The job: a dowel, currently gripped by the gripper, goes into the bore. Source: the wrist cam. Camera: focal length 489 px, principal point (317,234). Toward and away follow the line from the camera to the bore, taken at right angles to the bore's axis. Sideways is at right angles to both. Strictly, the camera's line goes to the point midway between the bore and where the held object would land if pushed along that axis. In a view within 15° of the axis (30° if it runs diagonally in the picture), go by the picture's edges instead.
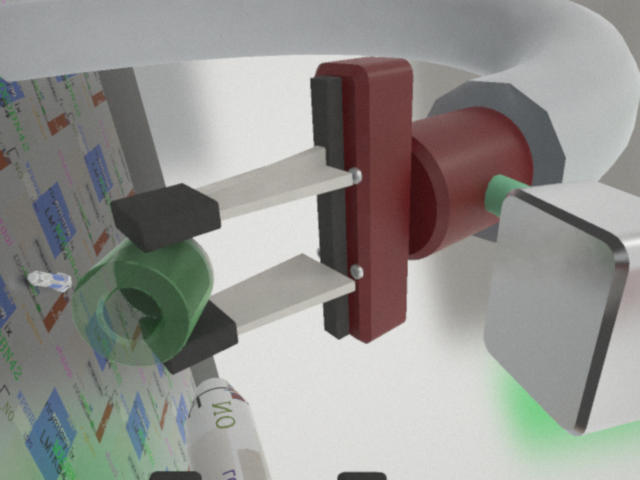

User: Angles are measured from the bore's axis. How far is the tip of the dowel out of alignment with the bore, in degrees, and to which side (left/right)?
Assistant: 24 degrees, left
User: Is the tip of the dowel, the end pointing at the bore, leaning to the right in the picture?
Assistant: No
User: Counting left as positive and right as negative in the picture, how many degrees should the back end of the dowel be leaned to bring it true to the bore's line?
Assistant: 24°
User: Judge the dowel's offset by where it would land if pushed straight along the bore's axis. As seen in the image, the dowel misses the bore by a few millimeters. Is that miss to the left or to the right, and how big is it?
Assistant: To the right, 24.1 mm
